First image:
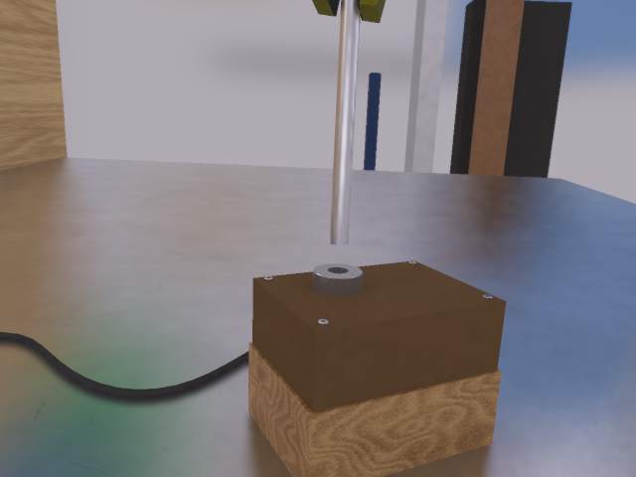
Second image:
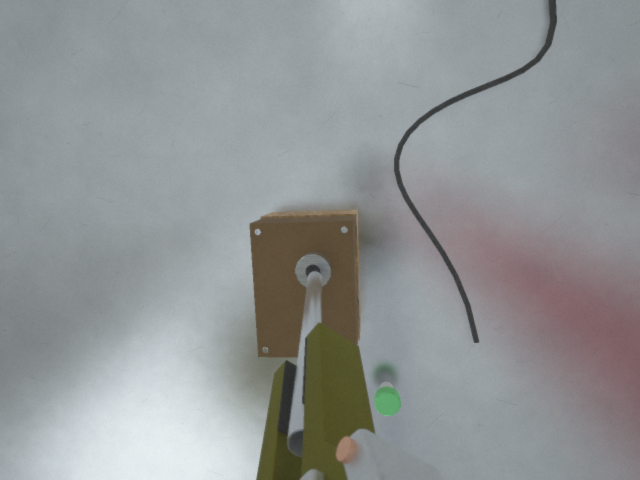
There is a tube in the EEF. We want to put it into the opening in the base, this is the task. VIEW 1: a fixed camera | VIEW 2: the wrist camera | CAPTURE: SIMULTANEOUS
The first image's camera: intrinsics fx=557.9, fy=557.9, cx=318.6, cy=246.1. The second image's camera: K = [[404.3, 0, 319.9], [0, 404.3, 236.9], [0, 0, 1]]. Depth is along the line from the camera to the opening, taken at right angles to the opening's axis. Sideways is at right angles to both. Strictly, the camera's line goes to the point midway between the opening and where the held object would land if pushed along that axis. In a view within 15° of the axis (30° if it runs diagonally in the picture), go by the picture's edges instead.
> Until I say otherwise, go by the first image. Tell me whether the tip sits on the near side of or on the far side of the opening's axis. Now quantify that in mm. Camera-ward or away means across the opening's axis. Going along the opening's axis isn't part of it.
Far side, 3 mm
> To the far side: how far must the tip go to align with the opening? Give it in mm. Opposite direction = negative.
-3
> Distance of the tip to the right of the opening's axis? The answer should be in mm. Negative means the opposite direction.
0
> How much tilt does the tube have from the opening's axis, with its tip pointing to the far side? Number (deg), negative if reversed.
-6.9
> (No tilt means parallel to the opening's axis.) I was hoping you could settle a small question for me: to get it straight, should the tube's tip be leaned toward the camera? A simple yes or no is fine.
No
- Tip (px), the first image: [338, 243]
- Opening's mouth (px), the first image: [338, 270]
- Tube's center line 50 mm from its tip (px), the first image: [344, 128]
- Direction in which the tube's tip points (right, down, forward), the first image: [-0.05, 0.99, 0.13]
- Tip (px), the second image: [314, 278]
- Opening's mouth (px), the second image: [312, 271]
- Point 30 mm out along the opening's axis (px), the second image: [305, 284]
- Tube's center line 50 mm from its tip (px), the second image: [312, 310]
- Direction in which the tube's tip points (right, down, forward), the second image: [0.01, -0.21, 0.98]
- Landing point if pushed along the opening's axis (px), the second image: [317, 273]
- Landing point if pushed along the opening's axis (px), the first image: [337, 268]
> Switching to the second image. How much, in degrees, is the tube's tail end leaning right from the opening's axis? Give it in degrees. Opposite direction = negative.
6.9
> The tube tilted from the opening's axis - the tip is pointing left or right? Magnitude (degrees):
Left, 6.9°
